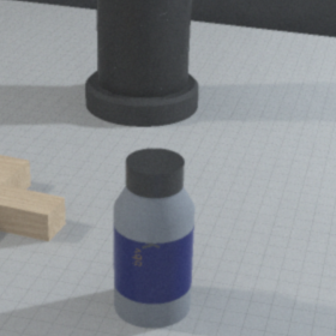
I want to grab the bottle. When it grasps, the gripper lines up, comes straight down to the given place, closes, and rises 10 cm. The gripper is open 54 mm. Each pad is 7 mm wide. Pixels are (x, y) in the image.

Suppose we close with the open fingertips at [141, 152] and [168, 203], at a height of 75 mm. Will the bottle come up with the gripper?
Yes
